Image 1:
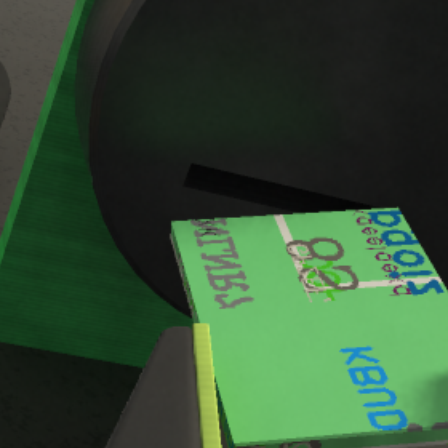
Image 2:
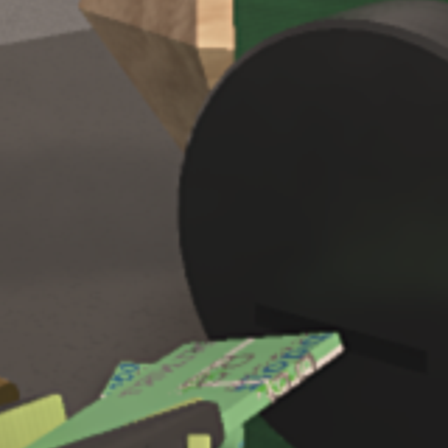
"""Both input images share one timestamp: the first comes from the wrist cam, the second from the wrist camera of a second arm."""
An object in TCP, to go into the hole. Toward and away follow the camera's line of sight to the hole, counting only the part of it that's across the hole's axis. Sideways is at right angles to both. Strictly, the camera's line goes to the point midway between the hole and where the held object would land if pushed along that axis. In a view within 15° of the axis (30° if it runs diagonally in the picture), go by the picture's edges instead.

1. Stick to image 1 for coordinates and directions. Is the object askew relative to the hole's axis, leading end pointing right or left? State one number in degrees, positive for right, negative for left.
4
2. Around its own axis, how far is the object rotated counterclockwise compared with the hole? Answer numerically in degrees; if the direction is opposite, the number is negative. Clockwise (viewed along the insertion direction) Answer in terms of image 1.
18
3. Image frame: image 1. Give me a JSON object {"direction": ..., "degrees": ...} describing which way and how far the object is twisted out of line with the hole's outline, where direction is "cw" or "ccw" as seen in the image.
{"direction": "ccw", "degrees": 18}
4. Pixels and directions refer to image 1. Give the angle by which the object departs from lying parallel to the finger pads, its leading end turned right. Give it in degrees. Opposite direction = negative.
-8
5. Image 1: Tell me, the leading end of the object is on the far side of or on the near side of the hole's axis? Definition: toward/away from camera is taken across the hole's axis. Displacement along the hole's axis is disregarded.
Near side
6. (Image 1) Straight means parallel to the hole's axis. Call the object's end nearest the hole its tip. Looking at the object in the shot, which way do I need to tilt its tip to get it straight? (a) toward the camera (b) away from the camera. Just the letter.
b
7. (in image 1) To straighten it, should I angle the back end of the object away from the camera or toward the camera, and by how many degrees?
Toward the camera, 3 degrees
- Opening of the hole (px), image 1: (289, 198)
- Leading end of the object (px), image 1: (284, 221)
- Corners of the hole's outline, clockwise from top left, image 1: (191, 163), (390, 210), (381, 231), (182, 186)
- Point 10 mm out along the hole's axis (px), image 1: (315, 242)
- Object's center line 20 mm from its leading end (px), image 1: (338, 345)
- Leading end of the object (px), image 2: (261, 346)
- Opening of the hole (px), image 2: (337, 337)
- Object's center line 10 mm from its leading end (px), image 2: (207, 383)
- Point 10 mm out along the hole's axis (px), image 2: (287, 366)
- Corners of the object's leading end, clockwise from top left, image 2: (186, 343), (338, 331), (343, 349), (192, 359)
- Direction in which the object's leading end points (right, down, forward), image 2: [0.63, -0.33, 0.70]
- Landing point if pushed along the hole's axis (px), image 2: (310, 319)
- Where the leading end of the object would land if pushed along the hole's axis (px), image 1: (261, 180)
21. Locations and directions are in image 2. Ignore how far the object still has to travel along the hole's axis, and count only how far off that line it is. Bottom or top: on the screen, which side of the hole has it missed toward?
top
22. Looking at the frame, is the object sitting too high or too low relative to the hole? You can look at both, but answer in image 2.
Too high
